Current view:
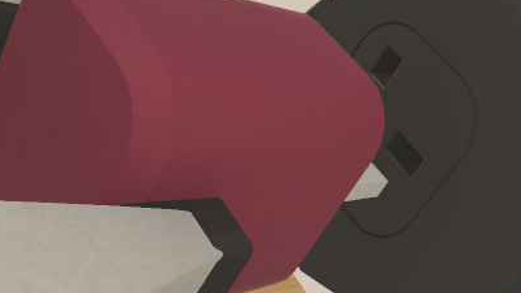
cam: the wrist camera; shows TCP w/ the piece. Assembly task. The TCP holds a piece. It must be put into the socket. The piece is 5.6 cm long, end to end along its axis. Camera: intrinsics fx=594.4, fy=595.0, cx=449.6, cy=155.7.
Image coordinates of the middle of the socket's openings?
(384, 131)
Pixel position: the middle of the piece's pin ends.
(349, 148)
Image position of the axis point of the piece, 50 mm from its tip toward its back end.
(87, 157)
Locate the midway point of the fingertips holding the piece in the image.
(133, 154)
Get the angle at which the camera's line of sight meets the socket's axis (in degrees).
39°
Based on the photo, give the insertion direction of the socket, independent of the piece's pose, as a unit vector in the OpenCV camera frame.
[0.54, -0.02, 0.84]
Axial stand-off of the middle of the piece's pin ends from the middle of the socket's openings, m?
0.016 m
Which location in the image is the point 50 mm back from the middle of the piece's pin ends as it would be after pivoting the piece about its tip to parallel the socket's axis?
(80, 151)
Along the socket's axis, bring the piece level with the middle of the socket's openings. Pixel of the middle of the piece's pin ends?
(398, 148)
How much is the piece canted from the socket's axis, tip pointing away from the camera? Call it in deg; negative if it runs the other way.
+2
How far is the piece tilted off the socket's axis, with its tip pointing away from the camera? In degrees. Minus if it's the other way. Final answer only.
+2
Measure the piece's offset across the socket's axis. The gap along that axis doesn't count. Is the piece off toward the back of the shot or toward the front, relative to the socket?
Toward the front
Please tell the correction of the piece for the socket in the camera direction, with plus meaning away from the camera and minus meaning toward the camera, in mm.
+4 mm
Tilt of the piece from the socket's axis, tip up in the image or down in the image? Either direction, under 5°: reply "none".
none
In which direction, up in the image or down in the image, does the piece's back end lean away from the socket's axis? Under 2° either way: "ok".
ok
